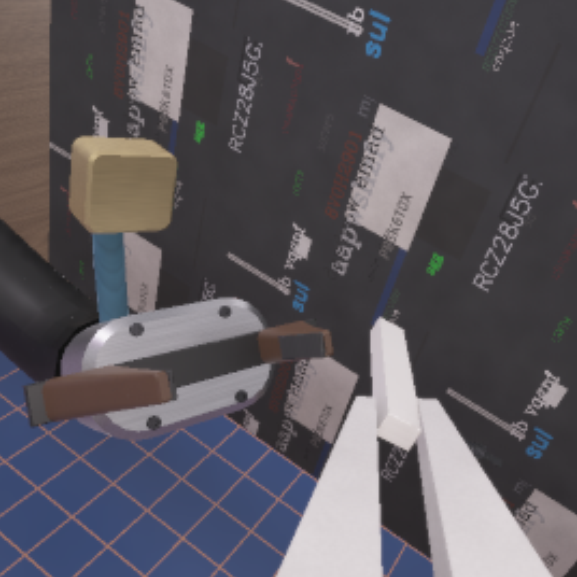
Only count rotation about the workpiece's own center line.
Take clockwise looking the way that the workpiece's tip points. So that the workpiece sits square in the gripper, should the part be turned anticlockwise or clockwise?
Anticlockwise

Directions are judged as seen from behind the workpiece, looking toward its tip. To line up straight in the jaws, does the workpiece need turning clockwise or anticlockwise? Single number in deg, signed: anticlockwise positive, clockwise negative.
27

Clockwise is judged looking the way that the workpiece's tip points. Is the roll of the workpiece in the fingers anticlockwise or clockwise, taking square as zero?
Clockwise
